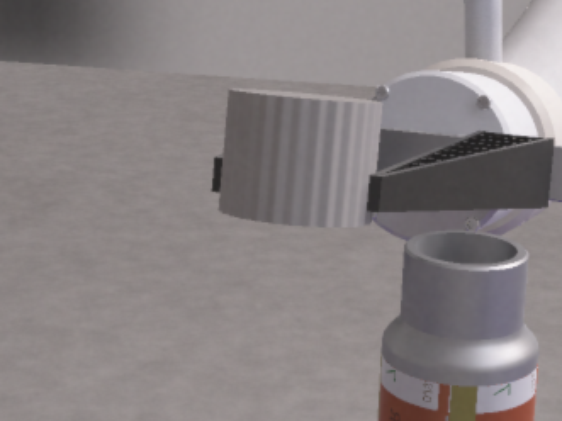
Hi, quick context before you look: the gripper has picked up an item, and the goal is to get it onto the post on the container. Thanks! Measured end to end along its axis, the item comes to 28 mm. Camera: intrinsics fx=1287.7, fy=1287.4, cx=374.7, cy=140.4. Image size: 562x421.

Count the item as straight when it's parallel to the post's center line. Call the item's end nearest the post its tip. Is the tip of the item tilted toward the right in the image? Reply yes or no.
no
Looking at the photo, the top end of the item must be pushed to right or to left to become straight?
left
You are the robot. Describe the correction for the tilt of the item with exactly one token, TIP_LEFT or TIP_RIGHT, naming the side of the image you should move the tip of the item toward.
TIP_RIGHT
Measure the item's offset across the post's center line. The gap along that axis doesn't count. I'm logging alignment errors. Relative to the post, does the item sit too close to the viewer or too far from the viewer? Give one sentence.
It sits too close to the viewer.
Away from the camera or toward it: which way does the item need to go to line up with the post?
away
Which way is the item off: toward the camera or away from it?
Toward the camera, 14.7 mm.
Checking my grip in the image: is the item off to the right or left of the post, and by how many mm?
Left, 41.3 mm
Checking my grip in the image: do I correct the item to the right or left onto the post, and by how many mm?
Right, 41.3 mm
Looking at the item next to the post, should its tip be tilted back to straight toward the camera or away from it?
Its tip should be tilted back away from the camera.
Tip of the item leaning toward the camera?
Yes
